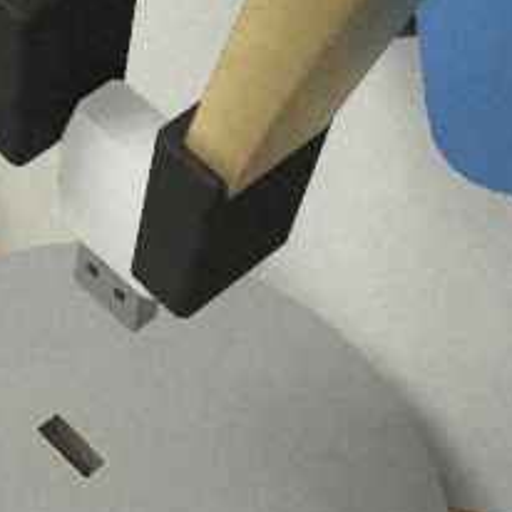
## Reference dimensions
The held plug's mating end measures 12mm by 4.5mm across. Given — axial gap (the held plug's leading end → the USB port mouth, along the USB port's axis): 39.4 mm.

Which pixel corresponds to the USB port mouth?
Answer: (71, 445)

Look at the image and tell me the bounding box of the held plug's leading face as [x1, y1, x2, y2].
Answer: [72, 263, 156, 335]

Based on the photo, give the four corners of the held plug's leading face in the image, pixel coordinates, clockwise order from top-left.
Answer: (72, 280), (96, 263), (156, 317), (132, 335)

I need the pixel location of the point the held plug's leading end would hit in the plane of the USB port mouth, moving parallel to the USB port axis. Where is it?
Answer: (90, 432)

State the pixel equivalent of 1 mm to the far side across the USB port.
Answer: 5.3

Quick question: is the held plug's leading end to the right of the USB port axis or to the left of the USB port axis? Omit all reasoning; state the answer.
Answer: right

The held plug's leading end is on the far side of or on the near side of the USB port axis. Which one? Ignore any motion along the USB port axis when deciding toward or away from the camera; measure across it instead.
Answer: far side

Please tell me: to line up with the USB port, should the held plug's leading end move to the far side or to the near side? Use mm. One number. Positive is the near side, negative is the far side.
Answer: 3.0

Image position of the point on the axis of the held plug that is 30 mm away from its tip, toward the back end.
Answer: (139, 144)

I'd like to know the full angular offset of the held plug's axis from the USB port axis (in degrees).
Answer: 2 deg
